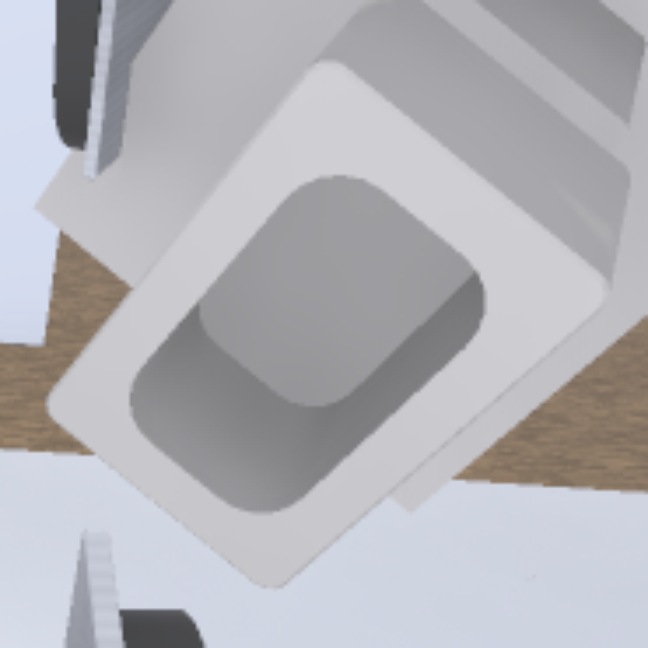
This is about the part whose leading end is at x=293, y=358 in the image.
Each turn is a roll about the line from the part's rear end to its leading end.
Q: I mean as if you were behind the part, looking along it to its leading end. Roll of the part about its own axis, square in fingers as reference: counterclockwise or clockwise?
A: counterclockwise
